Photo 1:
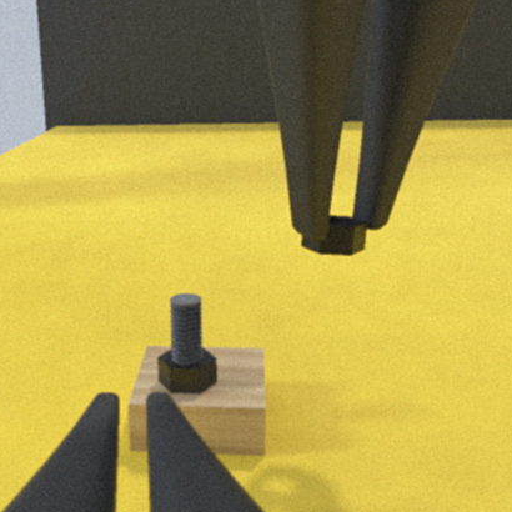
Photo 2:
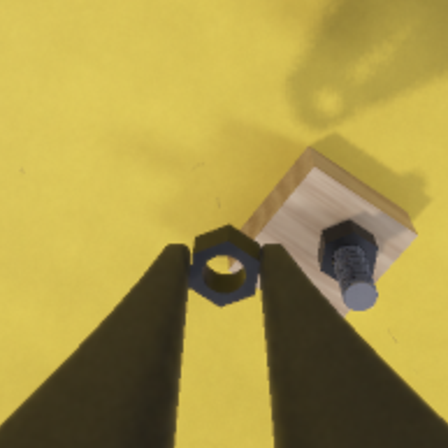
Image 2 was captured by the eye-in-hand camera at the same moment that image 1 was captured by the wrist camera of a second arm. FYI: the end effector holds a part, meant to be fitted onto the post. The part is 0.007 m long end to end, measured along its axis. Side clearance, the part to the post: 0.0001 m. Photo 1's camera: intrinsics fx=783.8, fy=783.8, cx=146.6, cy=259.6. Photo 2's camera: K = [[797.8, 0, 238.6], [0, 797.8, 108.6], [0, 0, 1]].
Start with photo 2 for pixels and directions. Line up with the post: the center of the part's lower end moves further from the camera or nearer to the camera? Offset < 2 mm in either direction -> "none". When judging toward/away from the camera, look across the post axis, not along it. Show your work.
Photo 2: leading end at (225, 255), post at (360, 297)
Photo 1: leading end at (332, 248), post at (185, 298)
Let g be the gap along the axis, d the offset away from photo 2's camera, and s the offset to the right in photo 2
s ≈ -26.1 mm
In photo 2 it looks -14.4 mm out along the axis: 0.58 g + 0.81 d + 0.1 s = -14.4
In photo 1 it looks 10.9 mm out along the axis: 0.94 g + 0.26 d - 0.22 s = 10.9
Solving: g = 11.9 mm, d = -23.0 mm
So: further
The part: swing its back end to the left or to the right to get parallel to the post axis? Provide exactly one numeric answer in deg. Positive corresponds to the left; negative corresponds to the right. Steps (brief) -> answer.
Leading end at (225, 255)
10 mm back along its center line: (223, 284)
If it were straight, that would be at (226, 284)
The difference has a component of 3.5 px to the left
At about 5.38 px/mm, that's 3.5 / 5.38 = 0.7 mm
Its back end leans asin(0.7 / 10) = 4° that way, so its leading end points to the right
So: -4
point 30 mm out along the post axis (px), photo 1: (182, 176)
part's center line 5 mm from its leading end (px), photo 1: (334, 228)
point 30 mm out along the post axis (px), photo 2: (388, 390)
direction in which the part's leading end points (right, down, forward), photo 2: [0.04, -0.36, 0.93]
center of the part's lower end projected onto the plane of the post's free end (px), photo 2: (225, 226)
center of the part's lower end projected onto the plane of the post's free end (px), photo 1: (331, 295)
